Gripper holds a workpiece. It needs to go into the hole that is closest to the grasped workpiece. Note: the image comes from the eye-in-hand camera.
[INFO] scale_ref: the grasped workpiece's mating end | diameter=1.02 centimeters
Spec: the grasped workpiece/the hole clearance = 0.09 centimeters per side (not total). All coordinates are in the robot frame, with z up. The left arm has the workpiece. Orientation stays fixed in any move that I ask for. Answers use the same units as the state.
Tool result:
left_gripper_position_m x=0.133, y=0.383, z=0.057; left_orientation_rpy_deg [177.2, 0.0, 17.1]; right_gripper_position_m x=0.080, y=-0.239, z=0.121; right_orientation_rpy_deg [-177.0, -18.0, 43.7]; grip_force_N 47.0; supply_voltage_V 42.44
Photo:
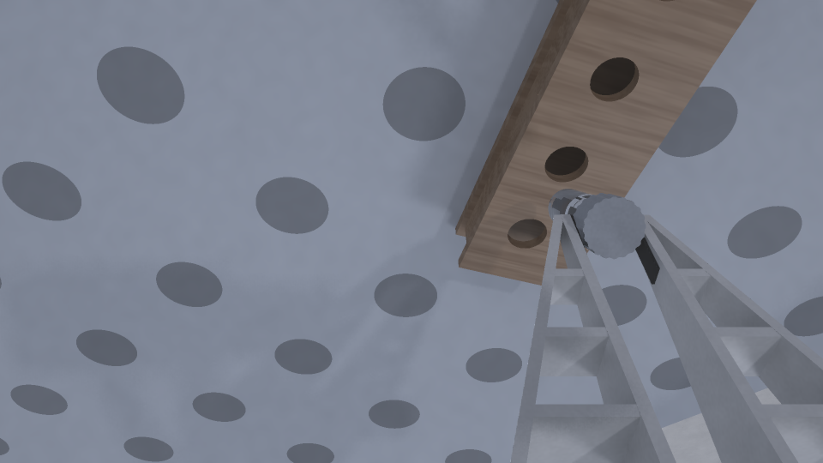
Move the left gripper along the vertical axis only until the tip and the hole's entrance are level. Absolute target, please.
x=0.133, y=0.383, z=0.043
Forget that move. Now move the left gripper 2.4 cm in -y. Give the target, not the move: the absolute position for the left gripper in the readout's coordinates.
x=0.133, y=0.359, z=0.057
